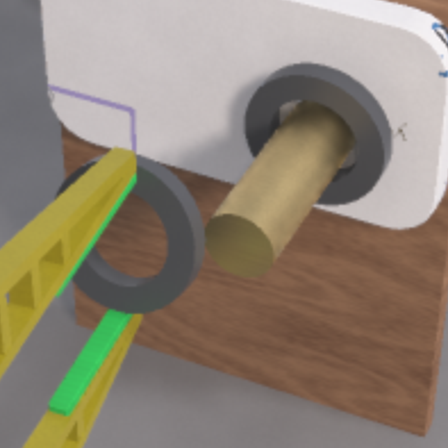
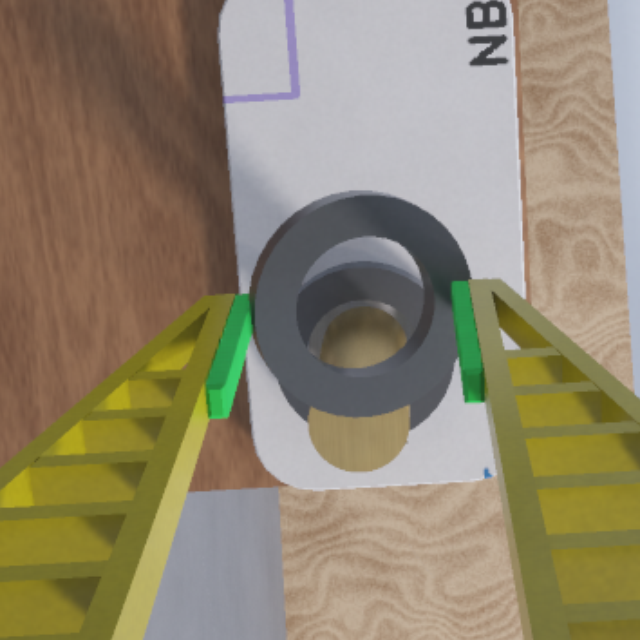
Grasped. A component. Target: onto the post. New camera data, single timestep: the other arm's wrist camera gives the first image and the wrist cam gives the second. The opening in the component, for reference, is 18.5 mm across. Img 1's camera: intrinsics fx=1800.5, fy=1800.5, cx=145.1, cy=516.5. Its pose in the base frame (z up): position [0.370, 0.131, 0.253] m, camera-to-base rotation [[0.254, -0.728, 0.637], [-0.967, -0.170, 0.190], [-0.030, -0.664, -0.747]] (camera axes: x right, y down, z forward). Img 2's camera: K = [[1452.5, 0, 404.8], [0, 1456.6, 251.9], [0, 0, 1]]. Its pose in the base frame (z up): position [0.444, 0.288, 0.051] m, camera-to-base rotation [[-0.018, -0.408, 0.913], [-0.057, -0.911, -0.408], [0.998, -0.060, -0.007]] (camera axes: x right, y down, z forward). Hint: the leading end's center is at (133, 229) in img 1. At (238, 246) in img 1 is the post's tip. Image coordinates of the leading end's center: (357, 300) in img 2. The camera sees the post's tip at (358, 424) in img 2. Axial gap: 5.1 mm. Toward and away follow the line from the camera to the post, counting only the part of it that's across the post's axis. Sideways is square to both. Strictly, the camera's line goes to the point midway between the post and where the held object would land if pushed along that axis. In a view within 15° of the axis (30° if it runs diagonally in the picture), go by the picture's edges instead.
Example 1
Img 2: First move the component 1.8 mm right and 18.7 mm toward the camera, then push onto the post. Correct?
Not yet. That move goes the wrong way. Tilt the component's back end 16.2 deg left and 2.8 deg away from the camera, pivoting on its leading end. Shift the component 1.8 mm right and 18.7 mm away from the camera. Then push it straight on.
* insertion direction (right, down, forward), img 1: [0.45, -0.68, 0.58]
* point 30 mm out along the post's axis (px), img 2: (352, 506)
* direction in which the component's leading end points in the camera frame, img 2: [-0.29, -0.18, 0.94]
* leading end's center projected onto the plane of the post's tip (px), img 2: (358, 291)
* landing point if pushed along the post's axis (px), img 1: (145, 213)
